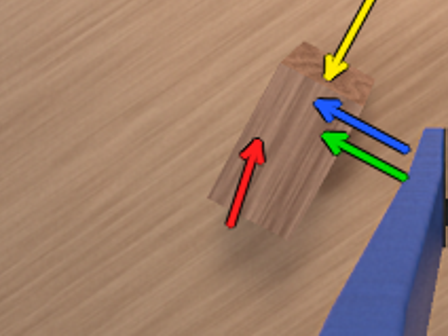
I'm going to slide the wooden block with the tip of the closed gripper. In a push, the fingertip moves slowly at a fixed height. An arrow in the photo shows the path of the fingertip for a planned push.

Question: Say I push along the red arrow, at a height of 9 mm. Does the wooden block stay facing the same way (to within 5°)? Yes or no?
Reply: No
